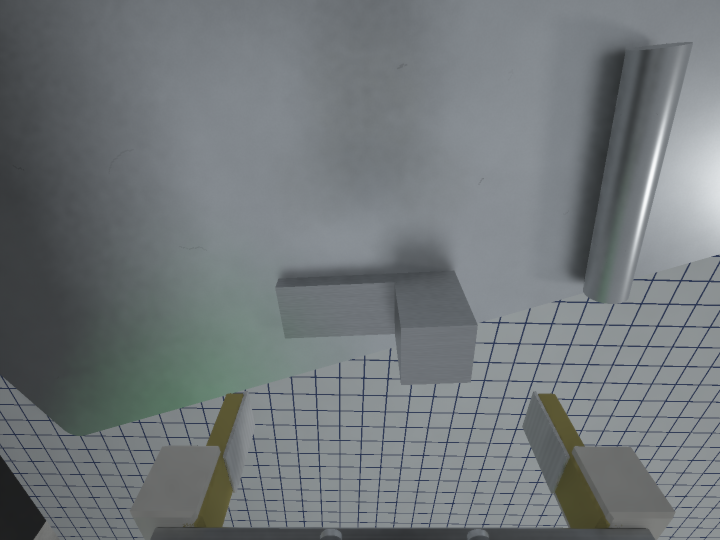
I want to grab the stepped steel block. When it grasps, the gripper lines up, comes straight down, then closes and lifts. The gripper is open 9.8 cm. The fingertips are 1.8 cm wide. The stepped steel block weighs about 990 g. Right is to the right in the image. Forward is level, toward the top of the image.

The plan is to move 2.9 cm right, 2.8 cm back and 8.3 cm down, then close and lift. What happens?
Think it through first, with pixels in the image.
Open fingertips: (343, 327) and (512, 327)
Their height above the table: 3.8 cm
Way in: clear.
The fingers overlap it by 1.9 cm from their tips.
Width at the pads: 4.0 cm
Once gripped, the pads press on it head-on.
Weight: about 990 g
Center of mass: (402, 319), 1.7 cm horizontally from the middle of where it's gripped
The pads can hold that.
Answer: It's held firmly, and lifts cleanly.

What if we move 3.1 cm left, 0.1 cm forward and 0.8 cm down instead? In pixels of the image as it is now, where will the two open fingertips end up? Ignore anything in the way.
(173, 389) and (435, 389)

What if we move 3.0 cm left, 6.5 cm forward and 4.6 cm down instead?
(180, 190) and (439, 189)

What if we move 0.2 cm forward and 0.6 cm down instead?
(255, 391) and (521, 392)

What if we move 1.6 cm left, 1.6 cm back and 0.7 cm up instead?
(209, 453) and (480, 453)
